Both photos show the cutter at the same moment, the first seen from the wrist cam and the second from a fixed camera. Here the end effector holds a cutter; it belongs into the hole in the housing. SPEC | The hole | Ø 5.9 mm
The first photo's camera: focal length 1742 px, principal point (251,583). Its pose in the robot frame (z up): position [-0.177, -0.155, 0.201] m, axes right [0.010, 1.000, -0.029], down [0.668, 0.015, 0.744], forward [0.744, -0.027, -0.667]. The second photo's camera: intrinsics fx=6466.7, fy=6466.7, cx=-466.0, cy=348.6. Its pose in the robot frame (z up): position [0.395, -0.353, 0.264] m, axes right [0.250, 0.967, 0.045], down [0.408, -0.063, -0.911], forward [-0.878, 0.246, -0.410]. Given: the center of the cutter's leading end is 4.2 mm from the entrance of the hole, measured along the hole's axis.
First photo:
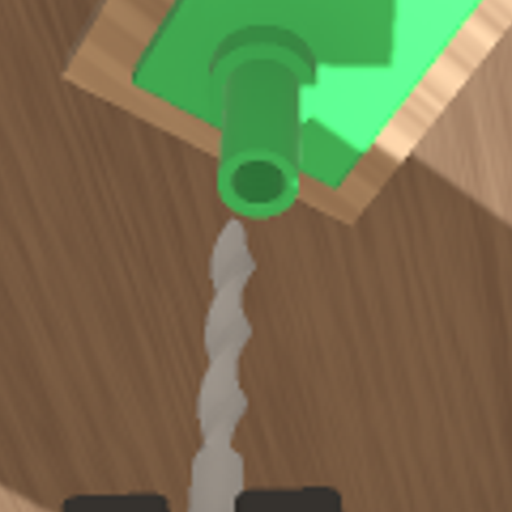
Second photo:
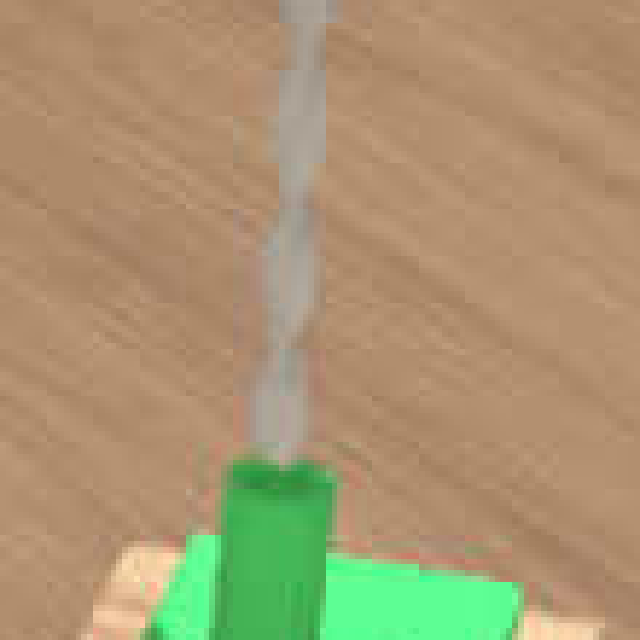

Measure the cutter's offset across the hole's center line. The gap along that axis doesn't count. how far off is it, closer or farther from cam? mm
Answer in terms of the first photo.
farther, 4 mm
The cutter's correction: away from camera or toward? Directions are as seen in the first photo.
Toward the camera.
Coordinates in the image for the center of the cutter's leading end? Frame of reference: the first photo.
(235,237)
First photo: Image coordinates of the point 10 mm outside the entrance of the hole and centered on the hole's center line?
(255,237)
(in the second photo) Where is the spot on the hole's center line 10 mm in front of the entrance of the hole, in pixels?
(292,370)
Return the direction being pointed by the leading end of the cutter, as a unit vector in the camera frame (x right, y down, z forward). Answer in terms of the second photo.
[-0.02, 0.93, 0.36]
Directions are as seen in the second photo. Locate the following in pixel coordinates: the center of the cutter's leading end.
(275,457)
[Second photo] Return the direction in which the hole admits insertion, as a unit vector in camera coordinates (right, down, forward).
[-0.04, 0.91, 0.41]
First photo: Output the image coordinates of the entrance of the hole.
(258,184)
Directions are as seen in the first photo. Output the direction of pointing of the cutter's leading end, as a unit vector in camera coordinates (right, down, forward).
[0.04, -0.70, 0.71]
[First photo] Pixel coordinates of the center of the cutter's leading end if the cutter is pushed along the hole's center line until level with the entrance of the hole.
(237,215)
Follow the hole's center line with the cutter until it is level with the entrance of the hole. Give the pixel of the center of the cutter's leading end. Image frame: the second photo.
(271,503)
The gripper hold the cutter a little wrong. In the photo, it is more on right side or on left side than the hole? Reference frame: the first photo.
Left side
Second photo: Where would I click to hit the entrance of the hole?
(281,479)
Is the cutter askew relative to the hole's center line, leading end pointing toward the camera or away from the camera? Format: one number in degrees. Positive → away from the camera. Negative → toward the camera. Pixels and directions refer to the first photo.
3.5
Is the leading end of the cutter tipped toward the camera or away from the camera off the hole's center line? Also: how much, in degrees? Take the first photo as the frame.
Away, 3.5°
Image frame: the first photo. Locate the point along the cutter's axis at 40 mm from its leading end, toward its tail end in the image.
(218,464)
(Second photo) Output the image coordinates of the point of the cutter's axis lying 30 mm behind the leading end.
(299,114)
